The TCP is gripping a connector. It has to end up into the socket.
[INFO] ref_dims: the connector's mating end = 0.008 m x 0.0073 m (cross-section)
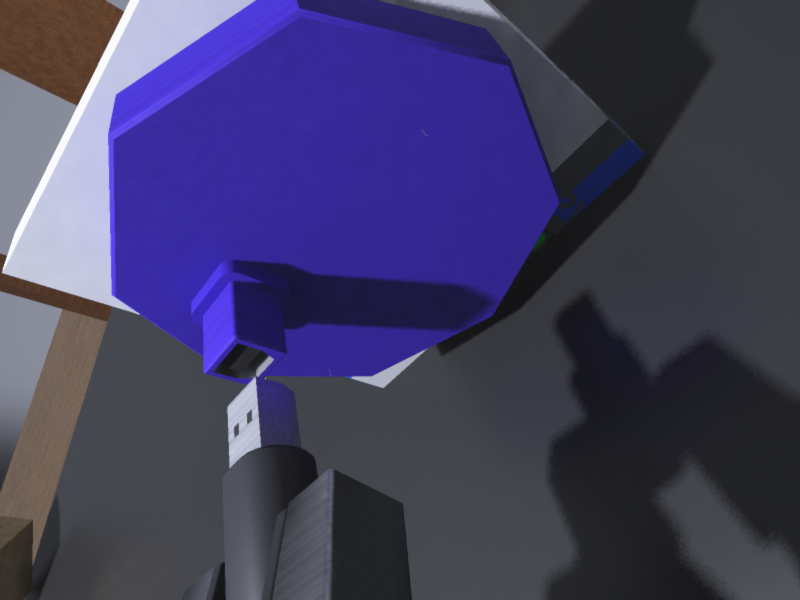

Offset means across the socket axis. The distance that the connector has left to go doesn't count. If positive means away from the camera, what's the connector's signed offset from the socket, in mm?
-6 mm
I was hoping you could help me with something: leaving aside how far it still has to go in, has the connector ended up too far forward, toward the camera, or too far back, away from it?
forward
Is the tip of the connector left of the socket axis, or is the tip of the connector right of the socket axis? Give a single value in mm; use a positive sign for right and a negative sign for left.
2
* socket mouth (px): (245, 363)
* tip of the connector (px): (263, 395)
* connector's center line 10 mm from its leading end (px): (268, 455)
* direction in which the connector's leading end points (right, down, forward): [-0.23, -0.71, 0.66]
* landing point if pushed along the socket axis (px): (258, 337)
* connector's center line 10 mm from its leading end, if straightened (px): (268, 455)
